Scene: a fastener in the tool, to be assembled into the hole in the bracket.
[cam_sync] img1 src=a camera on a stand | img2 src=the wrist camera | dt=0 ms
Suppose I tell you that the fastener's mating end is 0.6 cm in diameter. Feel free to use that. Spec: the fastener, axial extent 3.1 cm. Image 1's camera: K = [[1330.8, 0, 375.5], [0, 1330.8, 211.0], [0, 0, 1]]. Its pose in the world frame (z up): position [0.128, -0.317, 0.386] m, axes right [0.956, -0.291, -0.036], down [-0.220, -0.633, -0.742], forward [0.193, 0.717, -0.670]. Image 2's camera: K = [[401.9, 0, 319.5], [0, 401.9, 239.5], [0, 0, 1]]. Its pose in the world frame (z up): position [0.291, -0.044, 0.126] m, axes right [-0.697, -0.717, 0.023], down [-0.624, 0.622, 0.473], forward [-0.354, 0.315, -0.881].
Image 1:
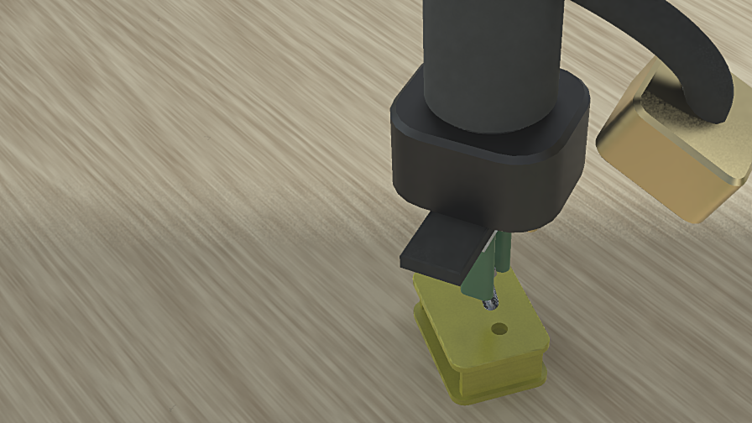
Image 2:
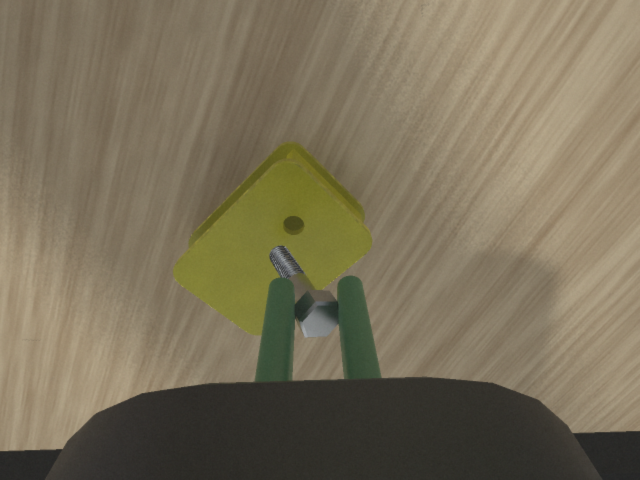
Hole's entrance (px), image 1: [499, 328]
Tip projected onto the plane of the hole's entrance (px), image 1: [490, 317]
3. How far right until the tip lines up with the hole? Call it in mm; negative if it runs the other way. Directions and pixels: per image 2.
3.3
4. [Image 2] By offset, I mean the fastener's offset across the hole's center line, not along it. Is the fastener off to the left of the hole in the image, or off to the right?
It's off to the left.
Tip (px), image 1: [491, 303]
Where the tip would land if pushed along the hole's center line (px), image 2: [280, 241]
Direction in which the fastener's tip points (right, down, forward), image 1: [0.20, 0.47, 0.86]
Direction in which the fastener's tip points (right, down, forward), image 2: [-0.38, -0.43, 0.82]
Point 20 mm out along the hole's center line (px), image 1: [500, 291]
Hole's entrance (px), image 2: [293, 225]
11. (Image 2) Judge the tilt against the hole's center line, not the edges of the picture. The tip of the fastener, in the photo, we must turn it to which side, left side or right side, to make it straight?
right
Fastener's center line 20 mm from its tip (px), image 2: [303, 293]
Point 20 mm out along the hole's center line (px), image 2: [290, 261]
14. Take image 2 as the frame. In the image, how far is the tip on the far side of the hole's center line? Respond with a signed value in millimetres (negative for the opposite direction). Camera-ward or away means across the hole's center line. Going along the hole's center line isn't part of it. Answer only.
5.8
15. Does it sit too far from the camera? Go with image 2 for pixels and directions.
Yes.
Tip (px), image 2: [278, 254]
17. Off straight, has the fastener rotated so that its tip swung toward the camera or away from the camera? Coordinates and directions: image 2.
Away from the camera
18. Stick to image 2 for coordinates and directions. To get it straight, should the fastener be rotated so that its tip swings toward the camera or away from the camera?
Toward the camera
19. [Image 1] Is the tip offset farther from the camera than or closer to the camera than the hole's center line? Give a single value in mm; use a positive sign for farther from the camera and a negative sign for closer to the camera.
5.7
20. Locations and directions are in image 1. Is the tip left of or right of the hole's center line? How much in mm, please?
3.4 mm left
